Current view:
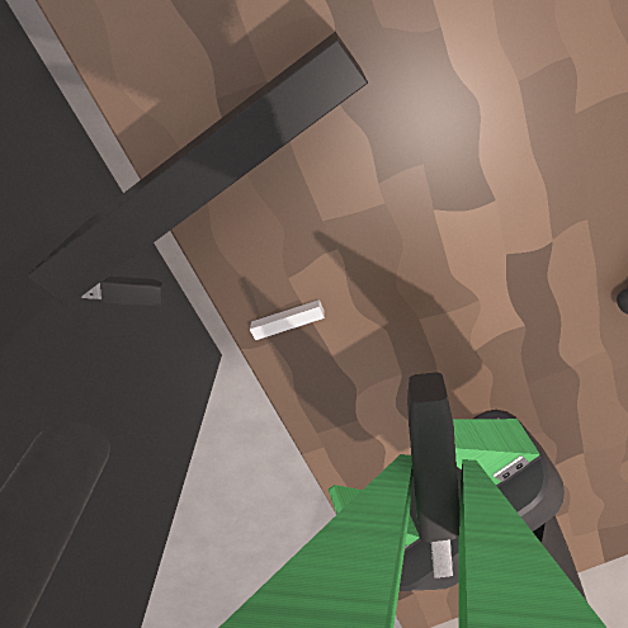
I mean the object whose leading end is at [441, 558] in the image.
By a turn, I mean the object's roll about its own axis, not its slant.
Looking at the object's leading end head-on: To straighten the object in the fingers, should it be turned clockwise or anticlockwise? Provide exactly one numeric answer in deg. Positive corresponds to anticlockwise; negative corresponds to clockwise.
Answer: 7

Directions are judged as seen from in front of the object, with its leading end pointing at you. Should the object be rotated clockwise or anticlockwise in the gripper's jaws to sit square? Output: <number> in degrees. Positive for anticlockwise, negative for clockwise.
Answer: 7

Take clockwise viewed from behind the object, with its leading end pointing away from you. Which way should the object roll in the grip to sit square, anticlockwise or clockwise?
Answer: Clockwise

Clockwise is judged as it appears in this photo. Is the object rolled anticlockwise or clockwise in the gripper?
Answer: Anticlockwise

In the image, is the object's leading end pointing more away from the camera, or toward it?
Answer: Away
